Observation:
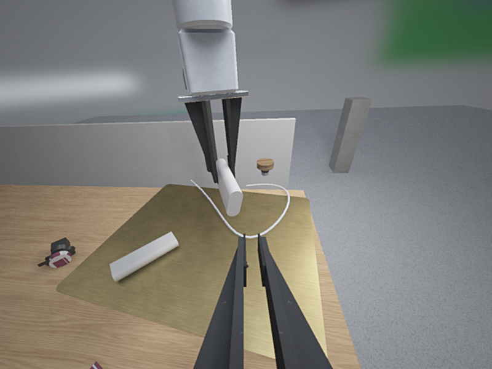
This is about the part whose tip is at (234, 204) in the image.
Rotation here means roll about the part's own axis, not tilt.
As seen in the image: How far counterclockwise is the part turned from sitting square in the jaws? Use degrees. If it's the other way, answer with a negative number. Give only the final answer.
-15
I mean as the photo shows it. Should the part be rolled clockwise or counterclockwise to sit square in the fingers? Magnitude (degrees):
counterclockwise, 15 degrees
